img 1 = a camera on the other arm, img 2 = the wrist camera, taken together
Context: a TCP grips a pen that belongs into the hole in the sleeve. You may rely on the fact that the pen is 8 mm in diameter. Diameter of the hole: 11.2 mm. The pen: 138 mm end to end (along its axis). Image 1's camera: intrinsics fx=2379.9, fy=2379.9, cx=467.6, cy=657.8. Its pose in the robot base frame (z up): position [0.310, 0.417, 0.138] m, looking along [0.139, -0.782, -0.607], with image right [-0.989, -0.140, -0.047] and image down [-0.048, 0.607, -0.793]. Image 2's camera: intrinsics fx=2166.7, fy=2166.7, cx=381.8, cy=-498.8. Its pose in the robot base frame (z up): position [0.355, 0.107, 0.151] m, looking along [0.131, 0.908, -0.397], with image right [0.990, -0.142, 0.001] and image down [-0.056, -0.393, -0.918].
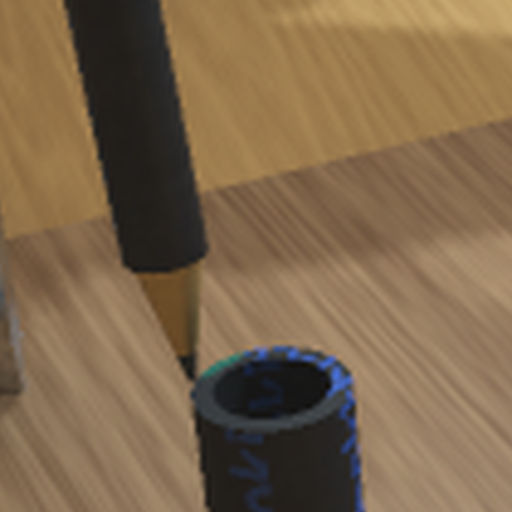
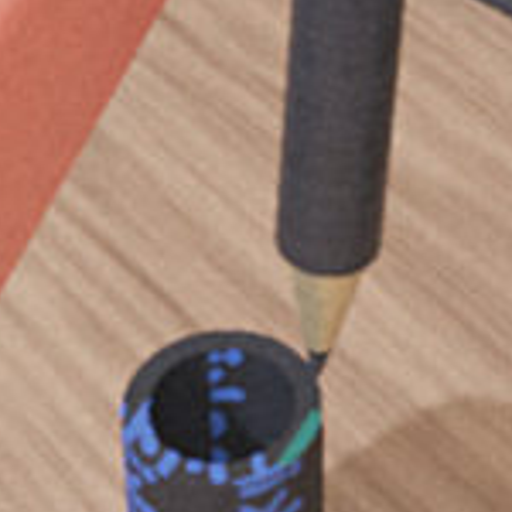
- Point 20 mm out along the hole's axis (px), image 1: x=250, y=193
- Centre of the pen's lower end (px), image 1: x=192, y=379
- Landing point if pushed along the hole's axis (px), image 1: x=193, y=390
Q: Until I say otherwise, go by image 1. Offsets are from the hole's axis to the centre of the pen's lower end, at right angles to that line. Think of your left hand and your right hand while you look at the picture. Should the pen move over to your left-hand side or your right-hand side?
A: It should move over to the right-hand side.
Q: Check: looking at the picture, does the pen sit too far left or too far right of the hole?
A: Too far left
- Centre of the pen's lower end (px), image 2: x=316, y=372
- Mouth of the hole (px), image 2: x=221, y=404
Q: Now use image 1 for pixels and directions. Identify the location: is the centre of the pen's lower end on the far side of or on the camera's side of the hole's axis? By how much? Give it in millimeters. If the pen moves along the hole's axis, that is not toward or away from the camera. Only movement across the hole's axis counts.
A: Far side, 1 mm
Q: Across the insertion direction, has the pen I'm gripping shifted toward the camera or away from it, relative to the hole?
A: It has shifted away from the camera.
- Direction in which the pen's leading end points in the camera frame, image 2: [-0.08, 0.91, 0.40]
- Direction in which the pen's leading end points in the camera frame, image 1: [0.12, 0.80, 0.58]
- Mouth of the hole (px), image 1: x=272, y=387
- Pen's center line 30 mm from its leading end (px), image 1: x=127, y=76
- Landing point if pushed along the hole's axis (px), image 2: x=316, y=384
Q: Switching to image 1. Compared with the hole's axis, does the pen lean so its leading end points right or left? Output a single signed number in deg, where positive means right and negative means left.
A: 4
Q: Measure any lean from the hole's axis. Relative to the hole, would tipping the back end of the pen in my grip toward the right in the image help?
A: Yes
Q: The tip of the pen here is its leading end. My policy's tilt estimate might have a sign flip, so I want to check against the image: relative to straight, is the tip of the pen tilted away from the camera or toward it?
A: The tip is tilted toward the camera.
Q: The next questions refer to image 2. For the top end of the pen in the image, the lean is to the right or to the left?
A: right
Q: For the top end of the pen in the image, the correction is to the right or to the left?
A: left
